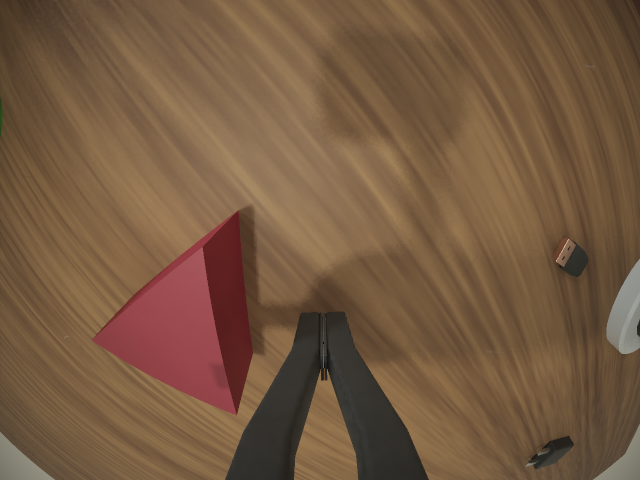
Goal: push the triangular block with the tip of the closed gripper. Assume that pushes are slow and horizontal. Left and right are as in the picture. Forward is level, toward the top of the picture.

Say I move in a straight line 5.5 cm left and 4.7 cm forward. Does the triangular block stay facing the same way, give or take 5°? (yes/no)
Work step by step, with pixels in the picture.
The push goes from [323, 324] to [187, 224].
In the picture, it goes mostly left.
The center of mass is at [188, 316]. Projected to the push's height, it's at [198, 300].
The push's line passes above the center of mass.
Pushing left, above the center of mass, turns it counterclockwise.
Answer: no
